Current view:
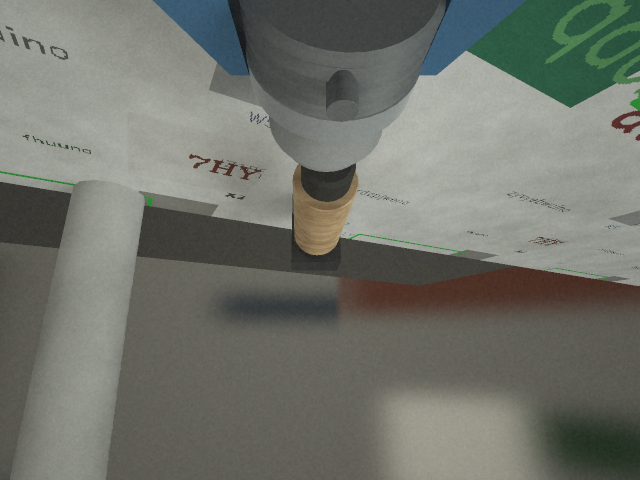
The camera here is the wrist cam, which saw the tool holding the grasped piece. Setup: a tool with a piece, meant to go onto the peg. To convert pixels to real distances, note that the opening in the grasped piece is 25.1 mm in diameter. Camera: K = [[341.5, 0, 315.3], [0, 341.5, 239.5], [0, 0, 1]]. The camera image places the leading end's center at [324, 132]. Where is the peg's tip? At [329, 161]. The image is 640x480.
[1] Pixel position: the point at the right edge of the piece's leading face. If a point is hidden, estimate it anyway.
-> [369, 138]
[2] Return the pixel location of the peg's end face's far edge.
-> [331, 141]
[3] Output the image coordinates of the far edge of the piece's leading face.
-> [330, 95]
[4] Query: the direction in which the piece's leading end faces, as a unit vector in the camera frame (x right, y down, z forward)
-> [-0.05, 0.29, 0.95]
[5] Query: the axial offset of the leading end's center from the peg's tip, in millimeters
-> 17 mm
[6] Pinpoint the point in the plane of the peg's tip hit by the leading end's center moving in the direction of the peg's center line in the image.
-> [322, 155]
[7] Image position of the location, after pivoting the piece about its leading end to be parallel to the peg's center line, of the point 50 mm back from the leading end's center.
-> [339, 15]
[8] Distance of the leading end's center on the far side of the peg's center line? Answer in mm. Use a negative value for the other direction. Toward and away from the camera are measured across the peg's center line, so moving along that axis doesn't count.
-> 2
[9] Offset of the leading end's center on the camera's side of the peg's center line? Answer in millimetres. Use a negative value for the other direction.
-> -2
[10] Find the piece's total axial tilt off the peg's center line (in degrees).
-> 0°
